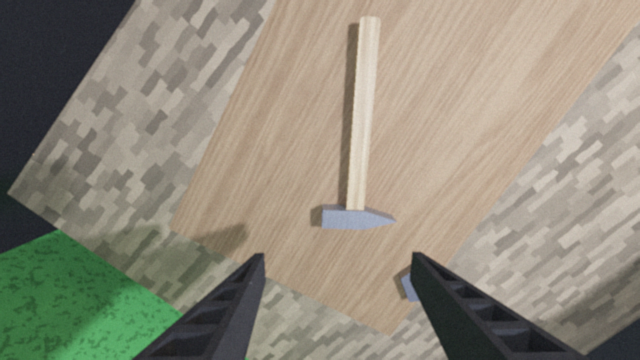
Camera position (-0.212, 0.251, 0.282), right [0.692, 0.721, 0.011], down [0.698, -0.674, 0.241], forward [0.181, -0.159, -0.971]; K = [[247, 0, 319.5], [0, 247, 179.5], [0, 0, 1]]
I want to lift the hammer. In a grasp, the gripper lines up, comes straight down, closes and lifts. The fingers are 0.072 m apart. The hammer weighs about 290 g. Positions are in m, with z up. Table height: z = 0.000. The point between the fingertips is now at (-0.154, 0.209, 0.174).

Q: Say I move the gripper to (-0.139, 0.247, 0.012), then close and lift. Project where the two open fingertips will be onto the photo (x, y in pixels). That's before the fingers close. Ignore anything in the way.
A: (327, 169) and (391, 169)

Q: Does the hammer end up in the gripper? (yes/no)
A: yes

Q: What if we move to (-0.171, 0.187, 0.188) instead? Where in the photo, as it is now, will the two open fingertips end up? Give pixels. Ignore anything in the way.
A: (195, 291) and (359, 290)

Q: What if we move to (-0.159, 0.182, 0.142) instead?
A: (239, 259) and (353, 258)

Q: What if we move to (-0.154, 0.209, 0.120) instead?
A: (280, 222) and (382, 222)

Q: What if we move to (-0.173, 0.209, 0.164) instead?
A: (241, 232) and (380, 231)
